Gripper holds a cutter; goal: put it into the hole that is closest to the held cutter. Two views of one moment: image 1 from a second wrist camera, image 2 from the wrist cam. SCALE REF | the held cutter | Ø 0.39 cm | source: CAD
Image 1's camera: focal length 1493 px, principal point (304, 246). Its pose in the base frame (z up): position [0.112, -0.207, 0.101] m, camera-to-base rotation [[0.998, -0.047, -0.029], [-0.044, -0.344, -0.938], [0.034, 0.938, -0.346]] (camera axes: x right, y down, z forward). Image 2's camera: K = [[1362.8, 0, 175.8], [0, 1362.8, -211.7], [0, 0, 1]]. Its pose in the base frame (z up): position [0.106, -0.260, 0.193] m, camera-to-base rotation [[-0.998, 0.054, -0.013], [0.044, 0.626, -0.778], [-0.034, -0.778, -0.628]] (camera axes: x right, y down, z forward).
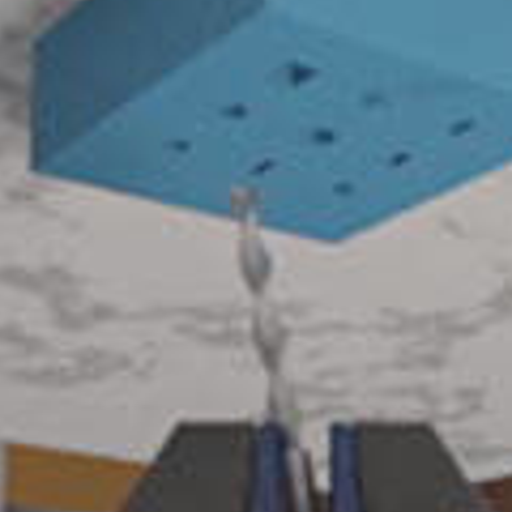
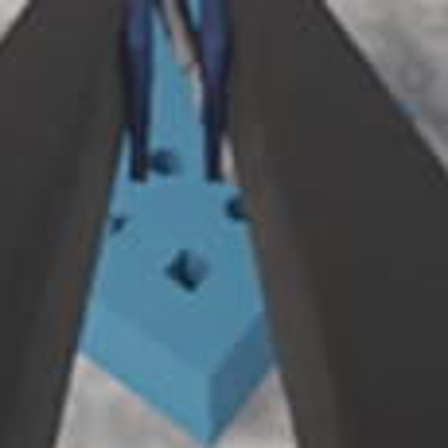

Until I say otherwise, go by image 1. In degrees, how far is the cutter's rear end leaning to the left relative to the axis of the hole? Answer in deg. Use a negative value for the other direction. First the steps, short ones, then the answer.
Leading end at (241, 189)
30 mm back along its center line: (285, 420)
If it were straight, that would be at (246, 435)
The difference has a component of 39.0 px to the right
At about 8.93 px/mm, that's 39.0 / 8.93 = 4.4 mm
Its rear end leans asin(4.4 / 30) = 8° that way, so its leading end points to the left
=> -8
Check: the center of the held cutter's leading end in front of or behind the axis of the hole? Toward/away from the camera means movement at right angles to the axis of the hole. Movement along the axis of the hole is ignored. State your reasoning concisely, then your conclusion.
Image 1: leading end at (241, 189), hole at (230, 111)
Image 2: leading end at (230, 179), hole at (239, 208)
Let g be the gap along the axis, d the offset away from image 1's camera, and s the offset to the right in image 1
s ≈ 1.2 mm
In image 1 it looks 9.4 mm out along the axis: 0.9 g + 0.43 d = 9.4
In image 2 it looks 3.8 mm out along the axis: 0.56 g + 0.83 d = 3.8
Solving: g = 12.2 mm, d = -3.6 mm
=> In front
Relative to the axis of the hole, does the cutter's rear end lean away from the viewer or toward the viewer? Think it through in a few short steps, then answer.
If it were straight, the cutter would be seen about 68° from end-on
It's seen about 60° from end-on
Its rear end leans 68 - 60 = 8° toward the viewer, so its leading end points away from the viewer
=> Toward
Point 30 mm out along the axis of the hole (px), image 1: (234, 342)
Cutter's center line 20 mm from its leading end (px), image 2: (206, 106)
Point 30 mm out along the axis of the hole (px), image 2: (238, 76)
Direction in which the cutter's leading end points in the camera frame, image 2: [0.18, 0.67, 0.72]
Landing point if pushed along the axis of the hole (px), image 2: (231, 229)
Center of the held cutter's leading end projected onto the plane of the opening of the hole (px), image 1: (239, 99)
